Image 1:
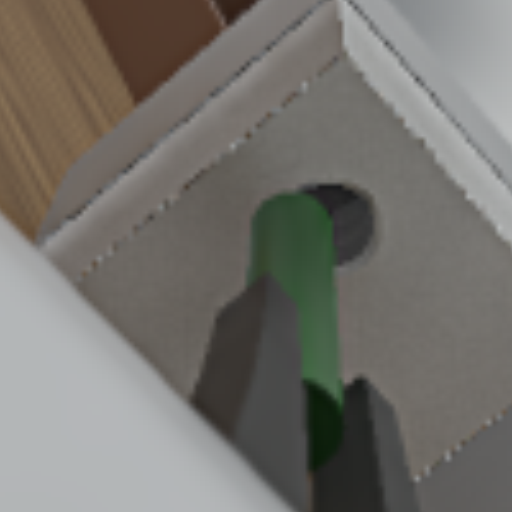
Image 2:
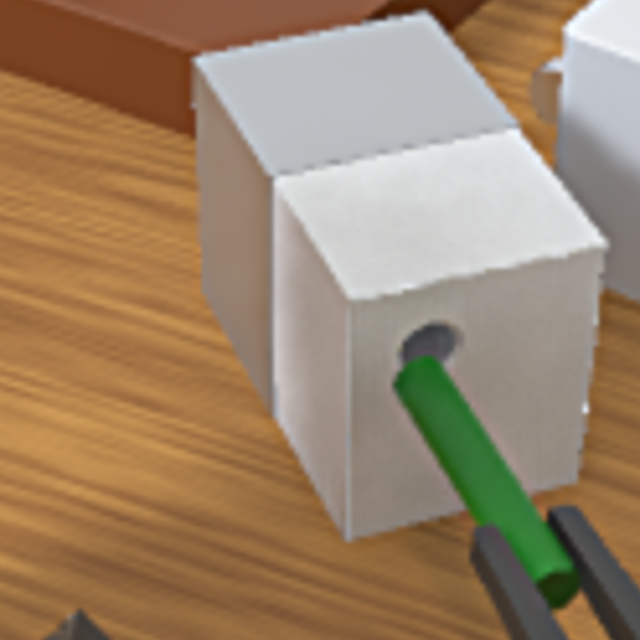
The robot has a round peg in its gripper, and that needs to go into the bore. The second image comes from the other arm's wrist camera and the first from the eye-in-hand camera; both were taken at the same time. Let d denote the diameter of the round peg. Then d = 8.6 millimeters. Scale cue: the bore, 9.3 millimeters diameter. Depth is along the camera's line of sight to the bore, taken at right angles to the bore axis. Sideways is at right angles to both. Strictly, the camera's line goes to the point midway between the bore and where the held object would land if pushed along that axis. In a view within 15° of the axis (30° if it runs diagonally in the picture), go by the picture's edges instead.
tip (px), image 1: (291, 231)
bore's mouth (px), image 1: (329, 228)
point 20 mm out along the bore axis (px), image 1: (332, 294)
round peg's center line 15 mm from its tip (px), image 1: (290, 280)
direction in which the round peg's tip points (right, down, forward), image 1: [0.00, -0.36, 0.93]
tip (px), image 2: (418, 379)
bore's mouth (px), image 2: (431, 350)
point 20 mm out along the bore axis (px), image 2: (483, 432)
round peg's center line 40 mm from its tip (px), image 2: (528, 552)
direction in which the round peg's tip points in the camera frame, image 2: [-0.34, -0.73, 0.60]
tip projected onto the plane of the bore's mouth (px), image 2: (411, 368)
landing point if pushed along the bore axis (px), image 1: (291, 223)
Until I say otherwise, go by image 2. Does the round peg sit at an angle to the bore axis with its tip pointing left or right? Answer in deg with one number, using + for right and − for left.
0
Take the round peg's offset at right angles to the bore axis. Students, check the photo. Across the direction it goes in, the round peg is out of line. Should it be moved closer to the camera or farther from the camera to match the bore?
Closer
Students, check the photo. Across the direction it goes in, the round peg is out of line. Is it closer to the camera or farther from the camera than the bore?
Farther
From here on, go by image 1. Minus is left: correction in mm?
4 mm
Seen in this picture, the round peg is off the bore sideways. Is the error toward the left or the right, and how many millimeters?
Toward the left, 4 mm
